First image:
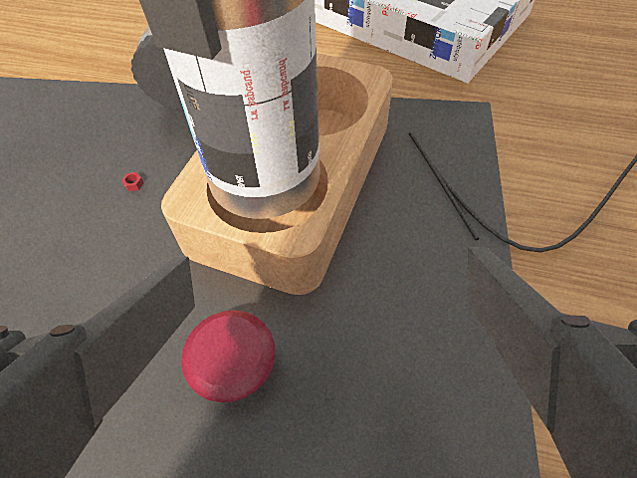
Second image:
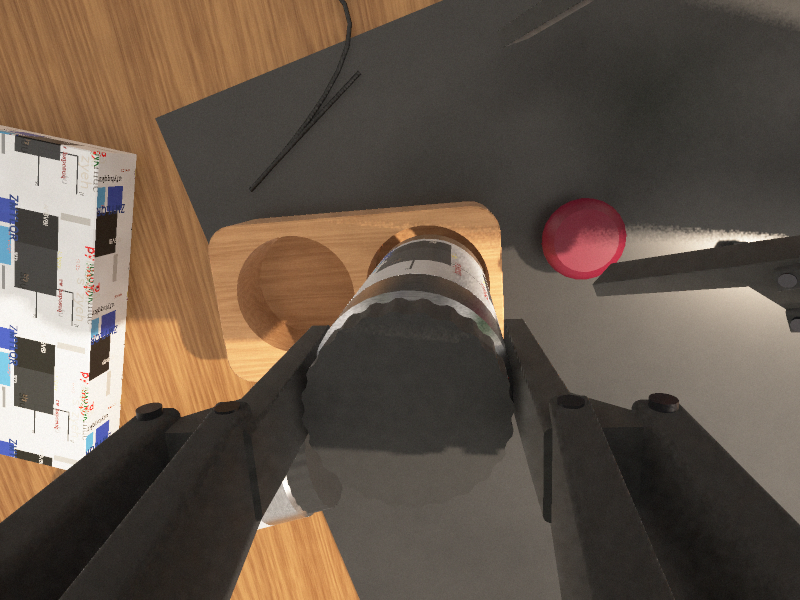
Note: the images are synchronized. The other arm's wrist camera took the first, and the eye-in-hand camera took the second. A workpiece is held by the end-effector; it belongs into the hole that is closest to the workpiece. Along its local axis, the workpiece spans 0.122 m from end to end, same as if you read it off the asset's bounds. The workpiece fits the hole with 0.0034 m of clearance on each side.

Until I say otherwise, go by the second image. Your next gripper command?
It's lined up and straight, so push it straight in.
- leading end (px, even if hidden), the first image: x=265, y=177
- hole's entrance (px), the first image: x=267, y=182
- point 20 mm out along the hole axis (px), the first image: x=262, y=152
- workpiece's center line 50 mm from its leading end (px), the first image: x=249, y=87
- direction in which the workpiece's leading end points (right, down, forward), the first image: [0.04, 0.57, 0.82]
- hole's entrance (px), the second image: x=427, y=287
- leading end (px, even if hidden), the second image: x=429, y=289
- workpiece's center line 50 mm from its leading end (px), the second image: x=423, y=321
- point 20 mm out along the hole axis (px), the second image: x=425, y=297
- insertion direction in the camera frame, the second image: [0.09, -0.25, 0.96]
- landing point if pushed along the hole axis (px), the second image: x=430, y=286
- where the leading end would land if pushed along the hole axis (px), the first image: x=266, y=185
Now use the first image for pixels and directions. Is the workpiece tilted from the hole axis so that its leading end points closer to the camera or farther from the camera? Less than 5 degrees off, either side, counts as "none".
none
